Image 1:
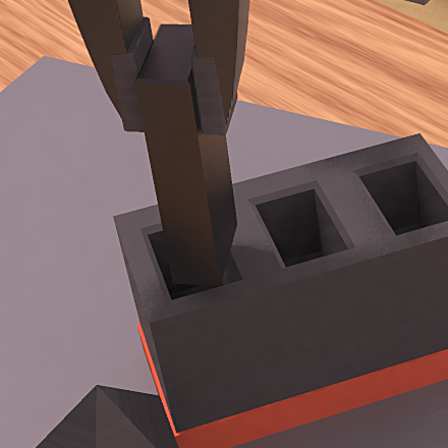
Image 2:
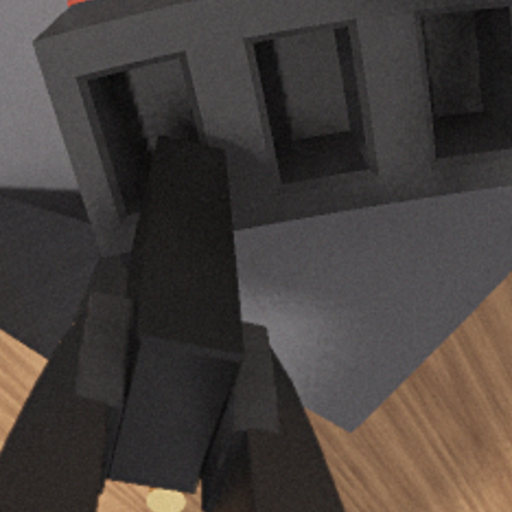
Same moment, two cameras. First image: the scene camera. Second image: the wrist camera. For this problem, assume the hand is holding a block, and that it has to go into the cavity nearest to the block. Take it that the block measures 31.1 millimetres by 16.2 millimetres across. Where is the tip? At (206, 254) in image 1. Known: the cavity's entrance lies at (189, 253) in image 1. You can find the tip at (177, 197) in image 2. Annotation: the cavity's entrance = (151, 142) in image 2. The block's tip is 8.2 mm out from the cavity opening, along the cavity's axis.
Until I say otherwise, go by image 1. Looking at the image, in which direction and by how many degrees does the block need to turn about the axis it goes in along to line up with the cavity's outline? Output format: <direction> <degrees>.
counterclockwise 27
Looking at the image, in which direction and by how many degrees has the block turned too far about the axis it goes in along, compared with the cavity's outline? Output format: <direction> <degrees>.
clockwise 27
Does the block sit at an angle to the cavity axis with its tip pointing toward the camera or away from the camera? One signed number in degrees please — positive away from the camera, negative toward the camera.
2
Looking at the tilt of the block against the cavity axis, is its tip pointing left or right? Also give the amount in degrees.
left, 1°
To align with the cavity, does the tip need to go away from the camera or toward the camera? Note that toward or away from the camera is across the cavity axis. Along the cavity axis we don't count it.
away
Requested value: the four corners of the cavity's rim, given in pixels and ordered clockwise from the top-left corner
(146, 230), (207, 213), (236, 277), (170, 296)
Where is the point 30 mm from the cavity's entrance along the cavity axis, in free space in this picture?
(176, 186)
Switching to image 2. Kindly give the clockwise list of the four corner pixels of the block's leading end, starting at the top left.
(161, 137), (220, 150), (191, 253), (136, 242)
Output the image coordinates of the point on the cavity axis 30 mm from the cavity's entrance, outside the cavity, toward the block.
(141, 189)
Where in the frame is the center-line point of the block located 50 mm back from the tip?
(172, 311)
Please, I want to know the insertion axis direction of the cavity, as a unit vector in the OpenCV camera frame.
[0.02, -0.61, 0.79]
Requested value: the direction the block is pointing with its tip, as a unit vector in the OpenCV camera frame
[0.00, -0.64, 0.77]
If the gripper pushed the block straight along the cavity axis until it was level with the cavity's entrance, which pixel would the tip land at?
(178, 184)
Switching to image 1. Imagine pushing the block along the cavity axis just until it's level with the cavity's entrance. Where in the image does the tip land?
(209, 272)
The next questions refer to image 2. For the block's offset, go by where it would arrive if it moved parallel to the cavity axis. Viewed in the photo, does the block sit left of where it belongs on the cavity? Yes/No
No
